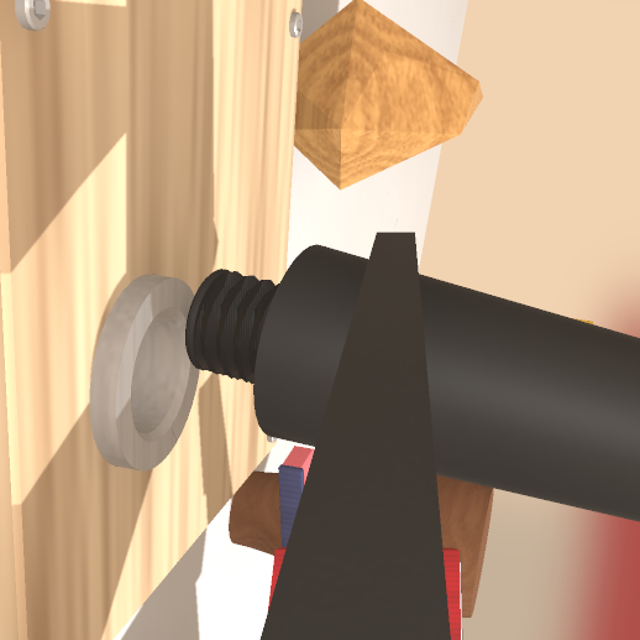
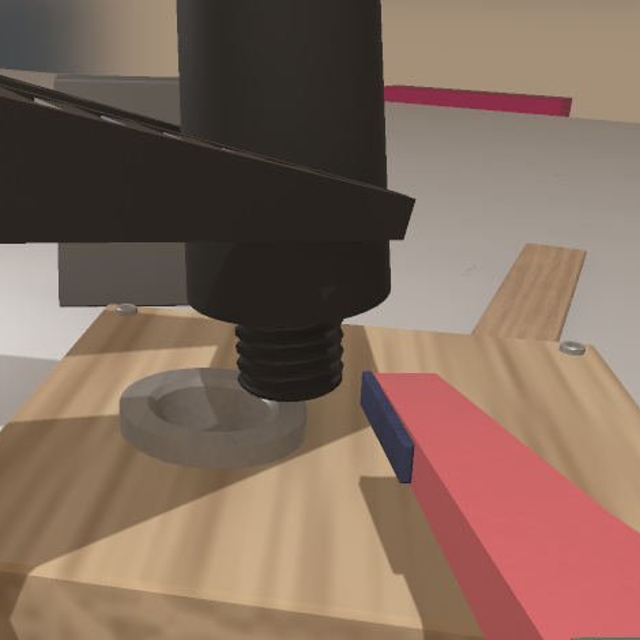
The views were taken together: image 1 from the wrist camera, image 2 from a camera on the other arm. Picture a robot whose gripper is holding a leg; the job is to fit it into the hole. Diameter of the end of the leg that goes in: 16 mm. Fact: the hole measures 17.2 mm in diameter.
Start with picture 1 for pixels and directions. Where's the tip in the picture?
(210, 318)
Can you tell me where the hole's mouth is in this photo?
(162, 374)
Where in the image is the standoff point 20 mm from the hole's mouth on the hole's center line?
(298, 397)
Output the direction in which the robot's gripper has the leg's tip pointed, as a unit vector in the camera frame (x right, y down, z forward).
[-0.95, -0.25, 0.20]
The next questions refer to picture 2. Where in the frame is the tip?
(290, 380)
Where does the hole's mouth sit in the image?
(213, 402)
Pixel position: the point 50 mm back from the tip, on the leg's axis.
(277, 23)
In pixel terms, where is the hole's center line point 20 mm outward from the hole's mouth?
(219, 271)
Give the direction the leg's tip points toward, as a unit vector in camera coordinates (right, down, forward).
[0.08, 0.91, 0.41]
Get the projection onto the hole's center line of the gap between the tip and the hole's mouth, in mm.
2.4 mm
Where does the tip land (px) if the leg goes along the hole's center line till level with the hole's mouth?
(289, 395)
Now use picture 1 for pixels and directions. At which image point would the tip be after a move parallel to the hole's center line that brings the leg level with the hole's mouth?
(194, 316)
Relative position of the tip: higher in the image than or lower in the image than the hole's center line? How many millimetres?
Higher, 9.2 mm
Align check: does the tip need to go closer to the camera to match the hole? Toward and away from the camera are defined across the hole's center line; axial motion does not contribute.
Yes
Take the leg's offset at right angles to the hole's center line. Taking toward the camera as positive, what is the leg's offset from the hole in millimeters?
-8.0 mm
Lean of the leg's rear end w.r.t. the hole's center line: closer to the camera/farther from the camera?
Closer
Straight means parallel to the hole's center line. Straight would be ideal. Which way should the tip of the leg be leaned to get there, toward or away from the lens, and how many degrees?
Toward the lens, 4°
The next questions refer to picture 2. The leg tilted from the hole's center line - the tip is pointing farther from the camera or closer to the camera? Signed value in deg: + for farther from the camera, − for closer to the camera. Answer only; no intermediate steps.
3
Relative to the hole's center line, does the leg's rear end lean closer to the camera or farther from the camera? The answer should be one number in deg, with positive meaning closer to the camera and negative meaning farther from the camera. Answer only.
3
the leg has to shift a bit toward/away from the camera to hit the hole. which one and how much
toward, 4.8 mm
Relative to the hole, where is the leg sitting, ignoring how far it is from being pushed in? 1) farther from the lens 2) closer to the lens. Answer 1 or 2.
1
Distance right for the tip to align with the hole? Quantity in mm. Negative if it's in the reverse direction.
-11.2
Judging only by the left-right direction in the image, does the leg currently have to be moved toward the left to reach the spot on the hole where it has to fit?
Yes
